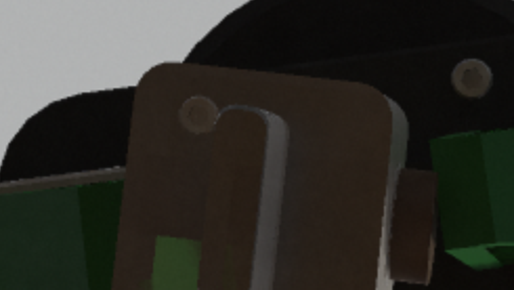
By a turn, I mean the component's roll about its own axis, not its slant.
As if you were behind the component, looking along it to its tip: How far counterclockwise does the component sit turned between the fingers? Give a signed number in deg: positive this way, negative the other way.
14
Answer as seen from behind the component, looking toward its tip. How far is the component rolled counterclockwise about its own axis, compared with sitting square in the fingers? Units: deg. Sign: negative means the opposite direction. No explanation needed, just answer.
14
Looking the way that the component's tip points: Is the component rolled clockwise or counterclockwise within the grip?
counterclockwise
